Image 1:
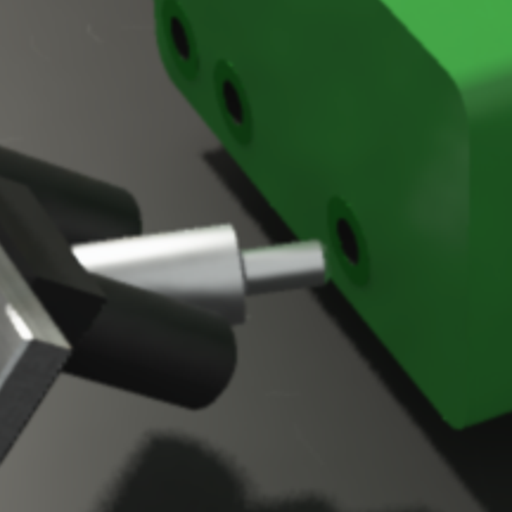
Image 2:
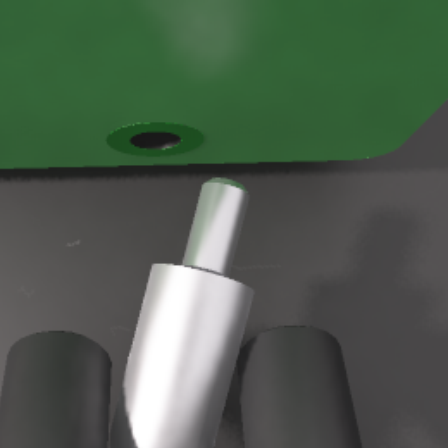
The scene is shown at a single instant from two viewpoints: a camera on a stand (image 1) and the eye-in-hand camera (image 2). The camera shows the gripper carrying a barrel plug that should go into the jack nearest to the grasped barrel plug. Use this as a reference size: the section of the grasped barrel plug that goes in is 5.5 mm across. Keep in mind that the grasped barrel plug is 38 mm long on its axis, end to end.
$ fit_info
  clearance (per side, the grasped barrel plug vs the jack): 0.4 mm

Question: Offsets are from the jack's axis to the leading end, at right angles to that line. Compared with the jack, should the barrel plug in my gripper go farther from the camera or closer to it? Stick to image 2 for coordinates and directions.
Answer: It should go farther from the camera.
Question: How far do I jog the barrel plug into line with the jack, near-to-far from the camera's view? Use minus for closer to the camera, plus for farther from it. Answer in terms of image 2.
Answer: +4.8 mm
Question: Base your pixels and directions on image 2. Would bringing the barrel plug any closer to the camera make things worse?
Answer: Yes
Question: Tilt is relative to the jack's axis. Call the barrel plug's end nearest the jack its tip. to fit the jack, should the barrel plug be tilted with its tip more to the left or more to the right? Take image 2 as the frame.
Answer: left
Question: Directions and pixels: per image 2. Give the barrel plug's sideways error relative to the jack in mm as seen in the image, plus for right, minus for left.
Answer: +8.3 mm
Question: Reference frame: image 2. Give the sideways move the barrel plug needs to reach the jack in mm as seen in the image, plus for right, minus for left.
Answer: -8.3 mm
